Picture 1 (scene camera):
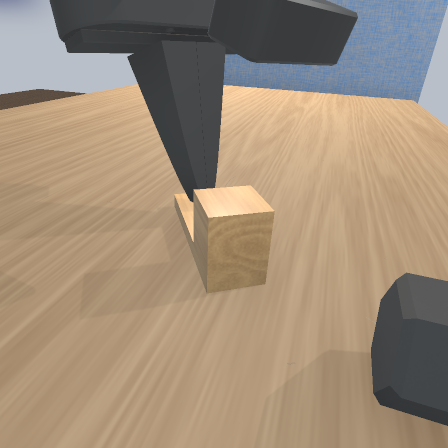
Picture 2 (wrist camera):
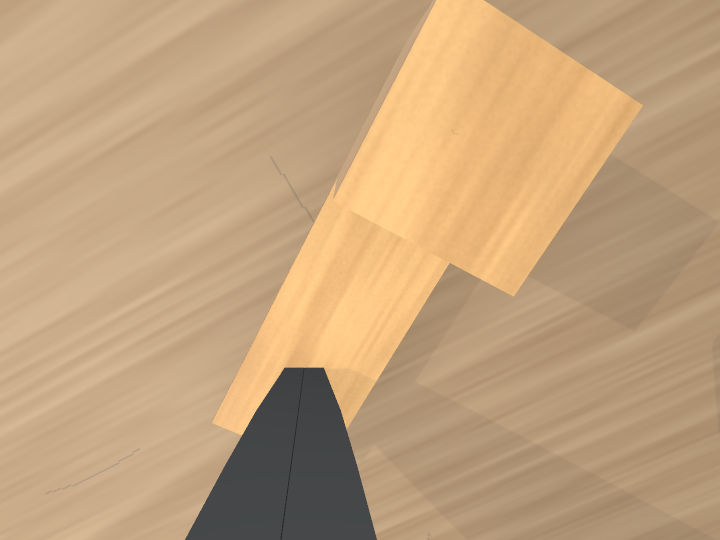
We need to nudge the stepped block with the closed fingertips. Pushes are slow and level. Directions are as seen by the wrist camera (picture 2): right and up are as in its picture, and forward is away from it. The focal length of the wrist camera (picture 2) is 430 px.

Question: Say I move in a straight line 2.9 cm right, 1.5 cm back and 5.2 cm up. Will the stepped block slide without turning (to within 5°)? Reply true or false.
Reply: true

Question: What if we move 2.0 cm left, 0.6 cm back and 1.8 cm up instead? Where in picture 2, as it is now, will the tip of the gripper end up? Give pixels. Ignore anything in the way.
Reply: (219, 317)

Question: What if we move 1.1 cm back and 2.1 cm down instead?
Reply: (300, 490)
